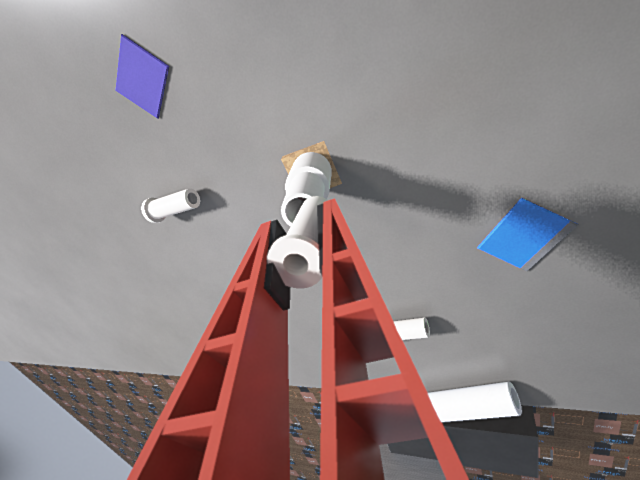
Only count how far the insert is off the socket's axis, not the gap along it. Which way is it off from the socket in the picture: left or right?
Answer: Right
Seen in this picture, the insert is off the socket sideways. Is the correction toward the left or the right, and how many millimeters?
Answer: Toward the left, 5.4 mm
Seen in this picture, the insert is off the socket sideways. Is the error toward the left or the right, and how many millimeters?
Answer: Toward the right, 5.4 mm
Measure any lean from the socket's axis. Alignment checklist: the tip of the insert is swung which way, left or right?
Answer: right
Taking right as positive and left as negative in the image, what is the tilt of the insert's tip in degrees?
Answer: 6°
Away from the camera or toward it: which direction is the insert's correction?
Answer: Away from the camera.
